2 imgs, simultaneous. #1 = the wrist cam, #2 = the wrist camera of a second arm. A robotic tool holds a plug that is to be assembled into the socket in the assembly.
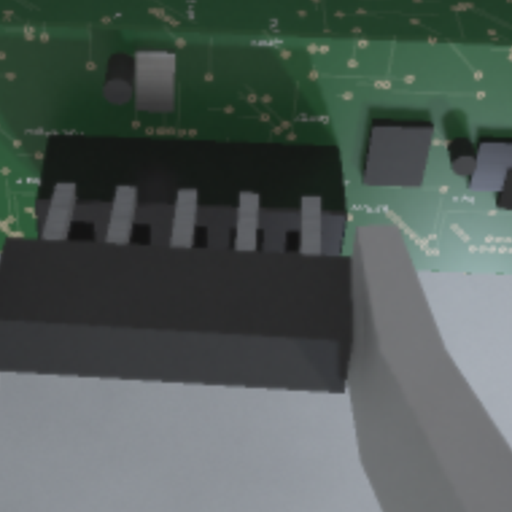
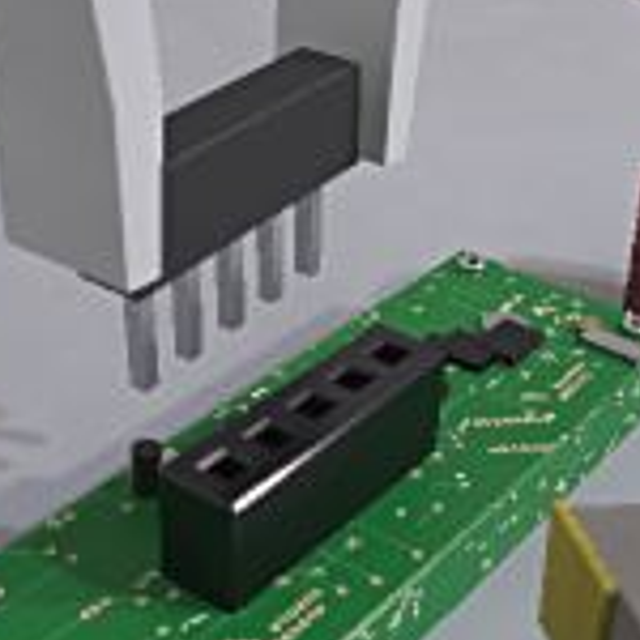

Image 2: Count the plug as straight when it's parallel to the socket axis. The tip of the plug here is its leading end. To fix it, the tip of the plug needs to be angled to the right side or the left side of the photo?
It needs to be angled to the left side.
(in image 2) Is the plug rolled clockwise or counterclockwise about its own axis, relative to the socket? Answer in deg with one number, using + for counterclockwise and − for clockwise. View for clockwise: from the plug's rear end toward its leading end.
1.5
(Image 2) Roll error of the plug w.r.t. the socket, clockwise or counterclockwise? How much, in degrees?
Counterclockwise, 1.5°
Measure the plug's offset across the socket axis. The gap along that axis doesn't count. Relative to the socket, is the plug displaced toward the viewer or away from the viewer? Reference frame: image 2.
Away from the viewer
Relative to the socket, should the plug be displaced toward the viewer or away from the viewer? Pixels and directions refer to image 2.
Toward the viewer
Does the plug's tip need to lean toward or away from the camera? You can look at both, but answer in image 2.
It needs to lean toward the camera.
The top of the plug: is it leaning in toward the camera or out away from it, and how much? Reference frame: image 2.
In toward the camera, 2.7 degrees
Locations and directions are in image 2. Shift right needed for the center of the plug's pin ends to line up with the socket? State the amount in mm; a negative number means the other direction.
10
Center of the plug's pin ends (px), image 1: (188,197)
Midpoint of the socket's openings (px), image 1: (190,239)
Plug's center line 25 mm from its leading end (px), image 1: (169,330)
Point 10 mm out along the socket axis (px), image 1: (187,286)
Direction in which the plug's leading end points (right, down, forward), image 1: [0.08, -0.71, 0.70]
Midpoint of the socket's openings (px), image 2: (312,404)
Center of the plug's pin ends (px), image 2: (231,324)
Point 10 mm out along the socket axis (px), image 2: (316,334)
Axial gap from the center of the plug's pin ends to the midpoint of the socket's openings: 7 mm
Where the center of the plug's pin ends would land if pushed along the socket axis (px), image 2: (231,369)
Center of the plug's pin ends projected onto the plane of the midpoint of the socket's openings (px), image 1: (189,167)
